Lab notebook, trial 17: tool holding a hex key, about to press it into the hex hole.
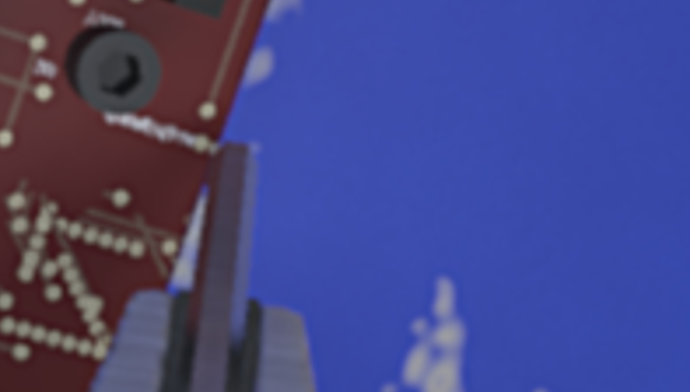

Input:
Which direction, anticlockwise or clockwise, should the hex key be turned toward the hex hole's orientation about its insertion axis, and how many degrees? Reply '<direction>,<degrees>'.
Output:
clockwise,14
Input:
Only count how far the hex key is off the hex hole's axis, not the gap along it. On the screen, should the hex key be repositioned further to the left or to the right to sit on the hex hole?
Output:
It should be repositioned further to the left.
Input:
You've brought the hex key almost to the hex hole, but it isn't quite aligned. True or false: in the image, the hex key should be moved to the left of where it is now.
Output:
True
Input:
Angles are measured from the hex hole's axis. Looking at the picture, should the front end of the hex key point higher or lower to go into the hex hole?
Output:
lower
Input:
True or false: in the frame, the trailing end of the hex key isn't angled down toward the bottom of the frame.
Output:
False
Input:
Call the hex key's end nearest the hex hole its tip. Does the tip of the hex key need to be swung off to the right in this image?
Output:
No.
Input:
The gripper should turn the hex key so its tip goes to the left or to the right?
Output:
So the tip goes to the left.
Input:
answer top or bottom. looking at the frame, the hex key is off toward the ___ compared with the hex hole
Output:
bottom
